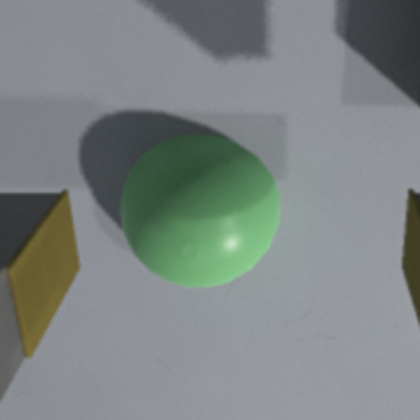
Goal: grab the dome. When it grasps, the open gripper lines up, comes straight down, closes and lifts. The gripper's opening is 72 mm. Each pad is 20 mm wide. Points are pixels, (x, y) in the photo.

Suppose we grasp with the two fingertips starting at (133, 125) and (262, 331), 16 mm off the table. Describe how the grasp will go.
It slips out of the fingers as they lift.
